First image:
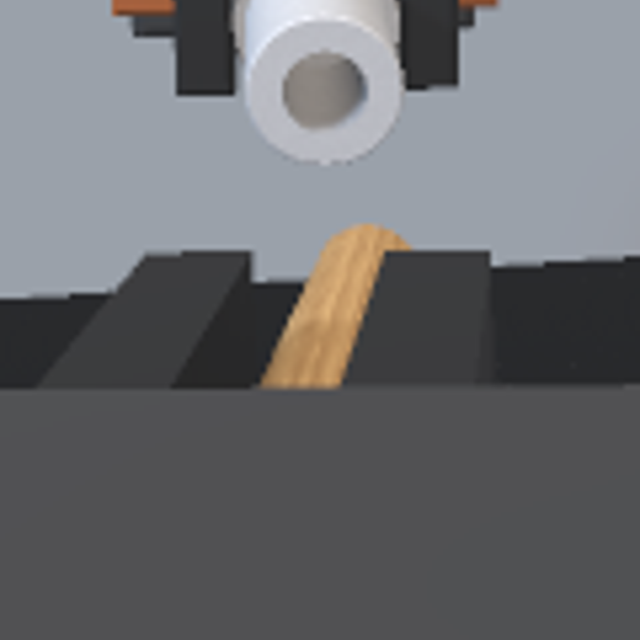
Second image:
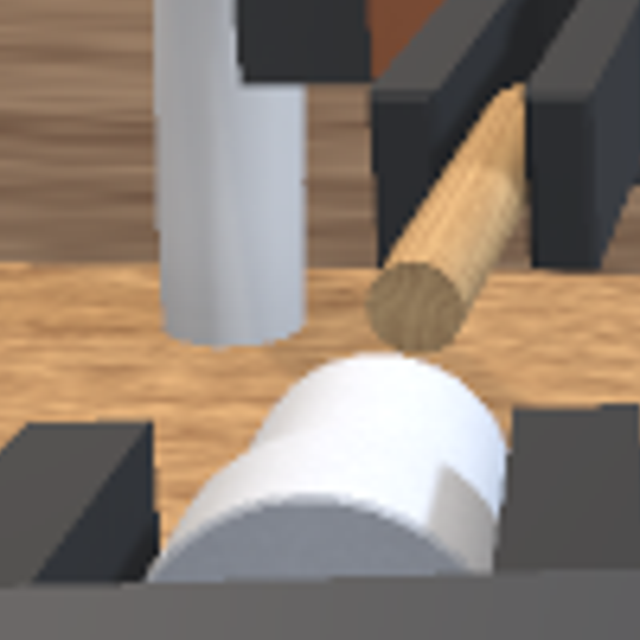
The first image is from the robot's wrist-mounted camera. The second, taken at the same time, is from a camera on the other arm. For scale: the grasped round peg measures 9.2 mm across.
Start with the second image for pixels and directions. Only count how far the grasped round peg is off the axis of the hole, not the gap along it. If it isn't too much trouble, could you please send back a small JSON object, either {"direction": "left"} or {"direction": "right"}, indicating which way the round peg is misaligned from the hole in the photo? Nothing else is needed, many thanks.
{"direction": "left"}
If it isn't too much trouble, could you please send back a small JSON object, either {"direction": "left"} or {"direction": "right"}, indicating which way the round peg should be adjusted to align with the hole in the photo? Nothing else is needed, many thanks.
{"direction": "right"}
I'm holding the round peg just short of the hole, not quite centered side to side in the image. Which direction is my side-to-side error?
Leftward.
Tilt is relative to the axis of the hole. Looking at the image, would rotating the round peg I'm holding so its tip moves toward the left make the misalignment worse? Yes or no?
Yes
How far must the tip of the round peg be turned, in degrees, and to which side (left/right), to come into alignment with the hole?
4 degrees, right
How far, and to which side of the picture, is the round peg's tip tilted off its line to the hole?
4° to the left
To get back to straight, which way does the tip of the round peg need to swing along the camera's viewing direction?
Toward the camera
